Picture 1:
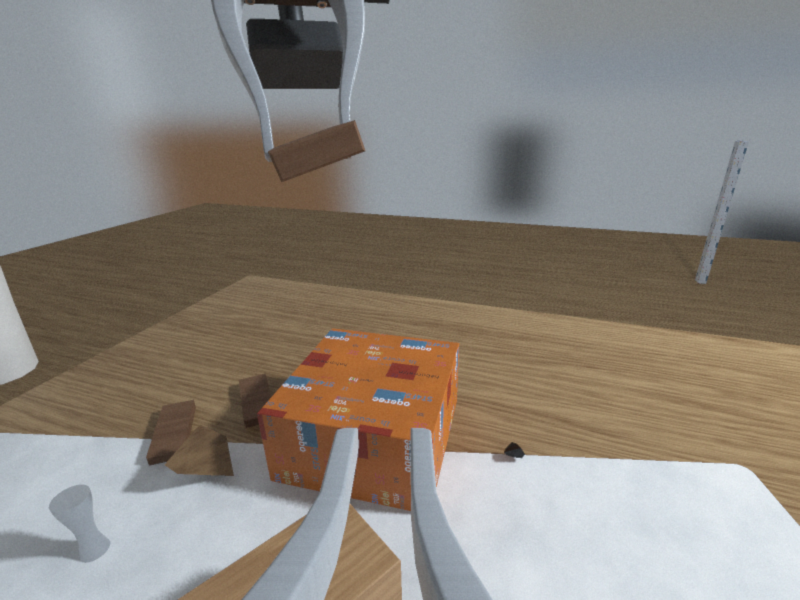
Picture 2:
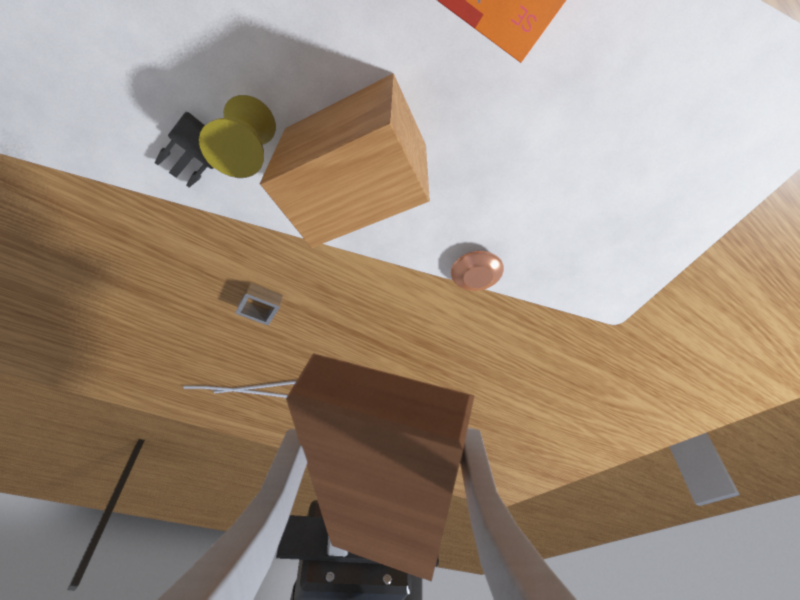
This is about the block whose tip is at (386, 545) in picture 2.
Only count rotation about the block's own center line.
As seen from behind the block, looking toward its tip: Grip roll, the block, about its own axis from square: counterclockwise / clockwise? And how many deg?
clockwise, 17°
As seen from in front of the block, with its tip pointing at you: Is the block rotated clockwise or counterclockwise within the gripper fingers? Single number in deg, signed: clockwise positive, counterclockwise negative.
-17
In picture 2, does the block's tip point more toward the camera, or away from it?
away
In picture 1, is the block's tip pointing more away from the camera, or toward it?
toward
